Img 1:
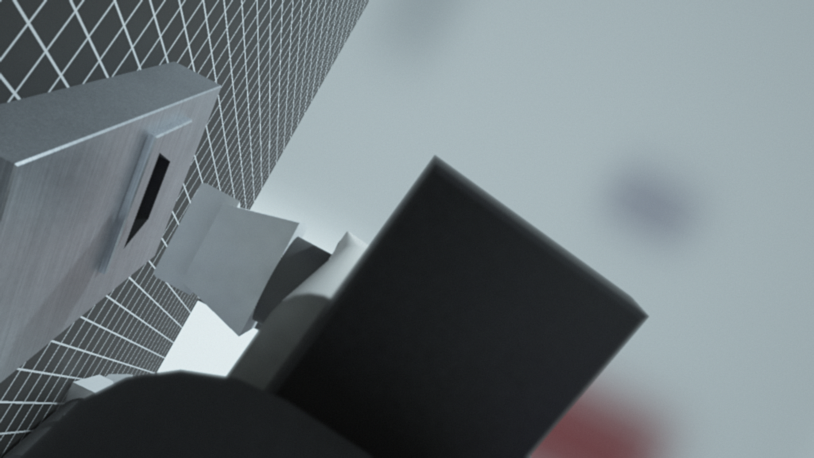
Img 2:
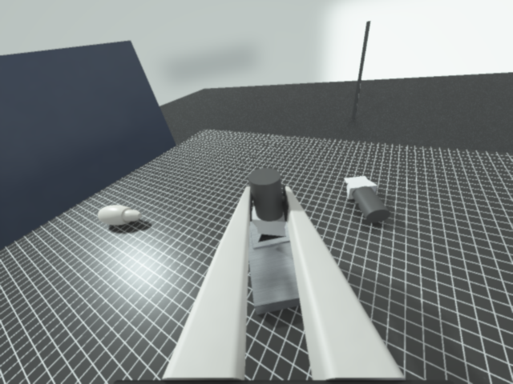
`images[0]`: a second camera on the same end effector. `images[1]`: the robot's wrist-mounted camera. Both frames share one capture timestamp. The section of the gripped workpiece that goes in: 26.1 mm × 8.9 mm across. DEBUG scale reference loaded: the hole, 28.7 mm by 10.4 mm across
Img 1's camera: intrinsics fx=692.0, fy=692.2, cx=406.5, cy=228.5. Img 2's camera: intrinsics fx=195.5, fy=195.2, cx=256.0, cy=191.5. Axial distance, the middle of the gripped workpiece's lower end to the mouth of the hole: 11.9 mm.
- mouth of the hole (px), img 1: [150, 196]
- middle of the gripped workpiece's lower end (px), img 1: [182, 228]
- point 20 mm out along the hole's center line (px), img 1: [220, 231]
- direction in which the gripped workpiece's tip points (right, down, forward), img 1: [-0.88, -0.47, 0.00]
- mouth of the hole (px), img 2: [271, 235]
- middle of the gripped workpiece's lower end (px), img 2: [272, 231]
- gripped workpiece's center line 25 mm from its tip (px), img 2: [269, 213]
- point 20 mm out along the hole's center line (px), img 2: [269, 221]
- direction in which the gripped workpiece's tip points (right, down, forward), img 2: [0.14, 0.73, 0.67]
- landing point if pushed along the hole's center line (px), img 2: [273, 239]
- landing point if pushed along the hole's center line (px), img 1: [139, 206]

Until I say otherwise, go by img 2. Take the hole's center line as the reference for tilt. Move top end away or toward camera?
away

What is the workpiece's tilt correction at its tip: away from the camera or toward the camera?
The tip needs 4° toward the camera.

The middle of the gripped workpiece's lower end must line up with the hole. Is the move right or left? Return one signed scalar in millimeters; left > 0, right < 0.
1.7

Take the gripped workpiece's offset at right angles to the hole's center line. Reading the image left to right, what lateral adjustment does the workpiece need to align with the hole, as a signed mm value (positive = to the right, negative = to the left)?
-1.7 mm

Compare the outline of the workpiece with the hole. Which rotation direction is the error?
Clockwise

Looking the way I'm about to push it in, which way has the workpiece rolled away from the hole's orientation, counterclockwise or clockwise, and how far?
Clockwise, 21°.

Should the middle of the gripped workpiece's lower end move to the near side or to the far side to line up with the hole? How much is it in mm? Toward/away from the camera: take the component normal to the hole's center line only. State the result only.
5.0 mm to the far side

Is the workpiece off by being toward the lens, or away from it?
Toward the lens, 5.0 mm.
